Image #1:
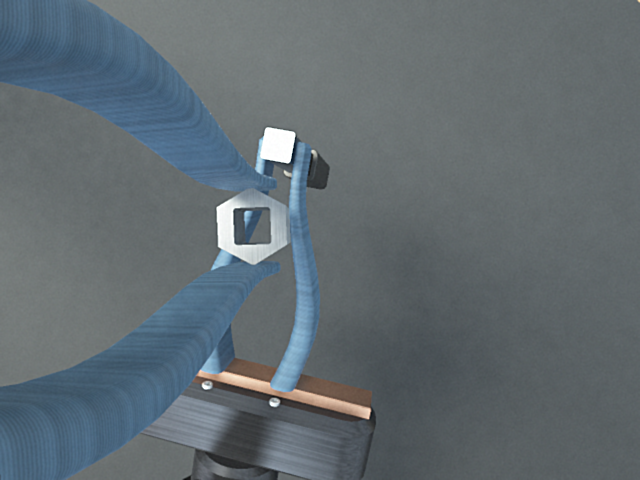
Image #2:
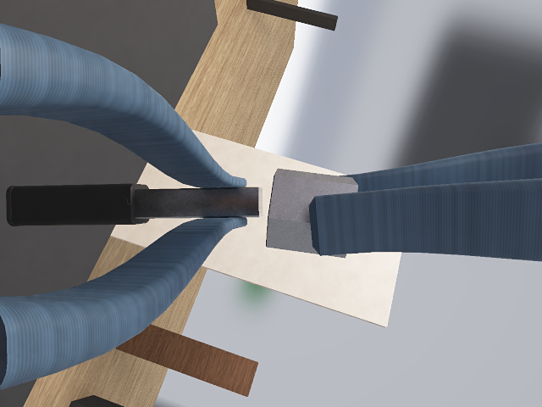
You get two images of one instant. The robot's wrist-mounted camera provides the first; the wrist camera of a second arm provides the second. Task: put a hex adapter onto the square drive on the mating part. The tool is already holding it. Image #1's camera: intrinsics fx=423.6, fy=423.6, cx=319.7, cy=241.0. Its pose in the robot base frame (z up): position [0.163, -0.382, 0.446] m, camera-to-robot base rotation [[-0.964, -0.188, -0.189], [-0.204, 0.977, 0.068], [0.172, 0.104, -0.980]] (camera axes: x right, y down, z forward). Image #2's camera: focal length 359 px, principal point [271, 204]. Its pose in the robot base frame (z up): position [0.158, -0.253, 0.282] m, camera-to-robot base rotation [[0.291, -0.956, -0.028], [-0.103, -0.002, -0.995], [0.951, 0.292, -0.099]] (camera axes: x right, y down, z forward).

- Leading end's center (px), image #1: [260, 226]
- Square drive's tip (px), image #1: [277, 145]
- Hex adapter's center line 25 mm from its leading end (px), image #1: [252, 226]
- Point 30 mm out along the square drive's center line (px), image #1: [258, 129]
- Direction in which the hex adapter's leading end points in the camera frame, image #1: [-0.02, -0.03, 1.00]
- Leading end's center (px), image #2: [271, 206]
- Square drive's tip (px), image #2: [260, 202]
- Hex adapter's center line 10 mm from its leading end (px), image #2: [301, 210]
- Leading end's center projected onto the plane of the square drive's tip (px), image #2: [247, 206]
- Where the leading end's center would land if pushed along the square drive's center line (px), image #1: [266, 226]

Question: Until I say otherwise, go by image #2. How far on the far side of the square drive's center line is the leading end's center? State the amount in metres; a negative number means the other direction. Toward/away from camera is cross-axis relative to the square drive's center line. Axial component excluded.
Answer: -0.0348

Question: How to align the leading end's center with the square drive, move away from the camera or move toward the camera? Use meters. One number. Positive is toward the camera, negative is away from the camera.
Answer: -0.0348

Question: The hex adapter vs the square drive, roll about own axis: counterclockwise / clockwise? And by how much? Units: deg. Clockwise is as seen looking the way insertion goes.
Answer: Counterclockwise, 13°

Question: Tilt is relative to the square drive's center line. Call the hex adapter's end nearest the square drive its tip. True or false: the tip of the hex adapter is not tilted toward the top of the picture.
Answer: False

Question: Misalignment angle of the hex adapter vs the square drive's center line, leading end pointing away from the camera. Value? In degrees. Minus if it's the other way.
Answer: -2

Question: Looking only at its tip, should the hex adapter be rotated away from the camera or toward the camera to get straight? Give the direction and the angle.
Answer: Away from the camera, 2°
